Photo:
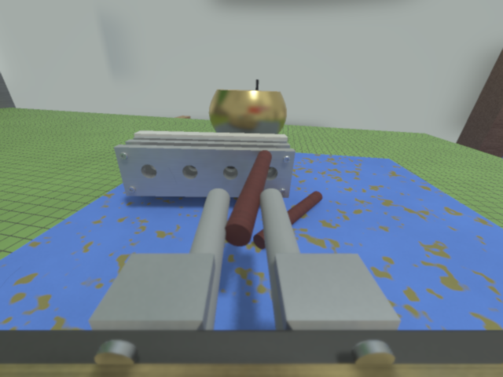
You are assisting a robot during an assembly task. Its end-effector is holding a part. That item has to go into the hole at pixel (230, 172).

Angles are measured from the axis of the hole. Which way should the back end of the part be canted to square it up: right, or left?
It should be canted right.
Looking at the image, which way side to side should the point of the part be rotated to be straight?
Left
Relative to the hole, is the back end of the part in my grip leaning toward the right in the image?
No
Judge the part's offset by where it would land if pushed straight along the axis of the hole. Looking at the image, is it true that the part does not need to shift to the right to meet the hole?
Yes
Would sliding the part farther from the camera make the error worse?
No
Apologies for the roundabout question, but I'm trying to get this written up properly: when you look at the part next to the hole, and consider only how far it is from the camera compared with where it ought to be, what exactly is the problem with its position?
It's too close to the camera
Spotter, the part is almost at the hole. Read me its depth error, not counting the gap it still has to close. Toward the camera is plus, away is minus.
+9.8 mm
